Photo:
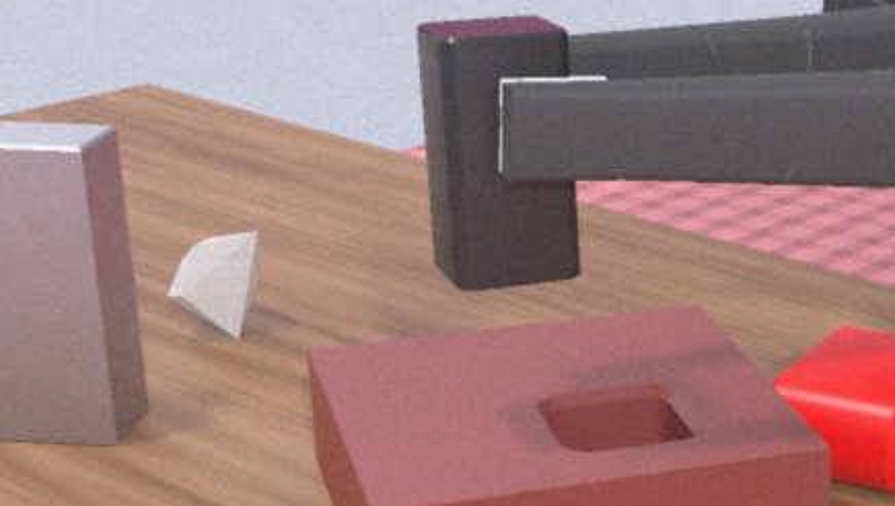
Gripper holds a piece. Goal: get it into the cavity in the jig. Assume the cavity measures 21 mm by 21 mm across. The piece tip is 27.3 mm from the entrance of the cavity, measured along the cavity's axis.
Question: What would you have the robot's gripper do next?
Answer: Swing the piece's back end 5° towards the camera, pivoting on its bottom. Shift the piece 17 mm right and 3 mm away from the camera. Then slide it straight in.
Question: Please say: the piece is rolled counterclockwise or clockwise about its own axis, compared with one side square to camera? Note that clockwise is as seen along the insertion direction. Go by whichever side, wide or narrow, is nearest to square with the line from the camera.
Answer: counterclockwise
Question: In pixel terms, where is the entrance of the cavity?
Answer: (620, 416)
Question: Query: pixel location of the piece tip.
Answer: (507, 270)
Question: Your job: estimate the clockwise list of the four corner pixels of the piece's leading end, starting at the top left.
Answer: (434, 263), (549, 250), (582, 278), (461, 292)
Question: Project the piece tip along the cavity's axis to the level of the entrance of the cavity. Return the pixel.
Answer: (514, 428)
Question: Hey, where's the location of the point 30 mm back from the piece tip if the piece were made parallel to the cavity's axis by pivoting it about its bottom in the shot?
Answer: (499, 85)
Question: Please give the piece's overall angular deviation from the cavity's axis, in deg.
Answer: 5°
